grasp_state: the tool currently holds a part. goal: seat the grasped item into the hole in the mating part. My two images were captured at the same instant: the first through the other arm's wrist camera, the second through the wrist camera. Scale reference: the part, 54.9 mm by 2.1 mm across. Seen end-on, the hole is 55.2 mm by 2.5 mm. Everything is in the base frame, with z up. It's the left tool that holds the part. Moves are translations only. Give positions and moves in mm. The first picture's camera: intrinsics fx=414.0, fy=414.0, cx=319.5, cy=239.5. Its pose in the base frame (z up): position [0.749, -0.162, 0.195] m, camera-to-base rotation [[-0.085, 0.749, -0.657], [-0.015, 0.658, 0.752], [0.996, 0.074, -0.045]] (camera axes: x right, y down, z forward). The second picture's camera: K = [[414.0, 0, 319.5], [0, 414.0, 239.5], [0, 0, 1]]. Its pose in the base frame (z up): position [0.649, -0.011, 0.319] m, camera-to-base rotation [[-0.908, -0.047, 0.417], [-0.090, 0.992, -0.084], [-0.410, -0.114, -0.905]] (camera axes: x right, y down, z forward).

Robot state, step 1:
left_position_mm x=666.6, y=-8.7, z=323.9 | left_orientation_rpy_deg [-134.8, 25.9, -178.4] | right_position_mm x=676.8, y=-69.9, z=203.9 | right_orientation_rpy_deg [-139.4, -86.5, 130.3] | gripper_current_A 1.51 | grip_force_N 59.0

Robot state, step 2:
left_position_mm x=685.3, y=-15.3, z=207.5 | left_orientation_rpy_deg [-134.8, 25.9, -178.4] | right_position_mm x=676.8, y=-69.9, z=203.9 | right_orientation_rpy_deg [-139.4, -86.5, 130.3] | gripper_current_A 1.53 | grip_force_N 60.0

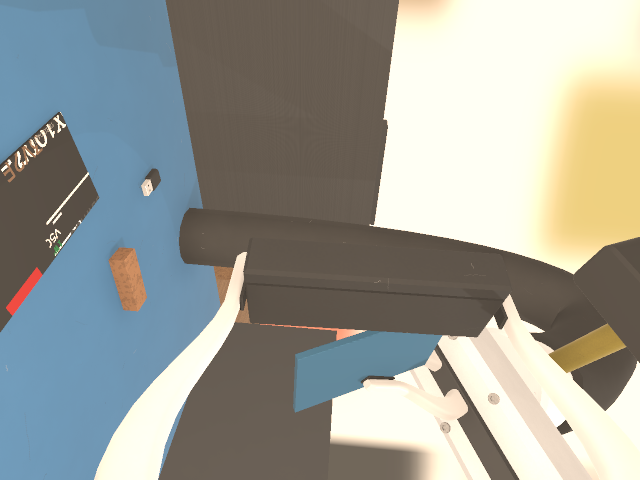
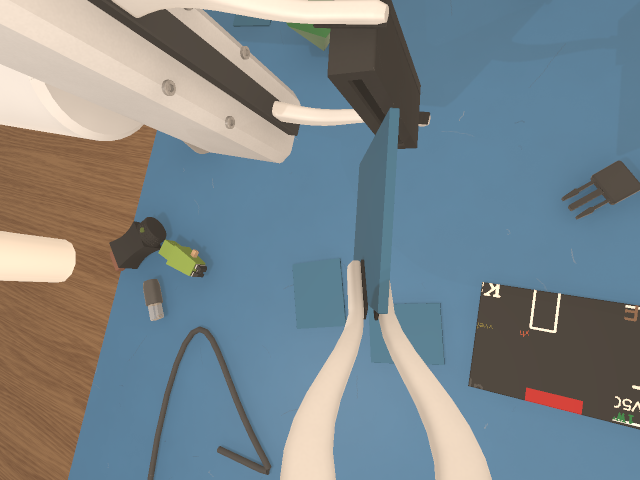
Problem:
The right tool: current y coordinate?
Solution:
-69.9
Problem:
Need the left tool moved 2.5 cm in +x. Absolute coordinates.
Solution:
x=710.3, y=-15.3, z=207.5
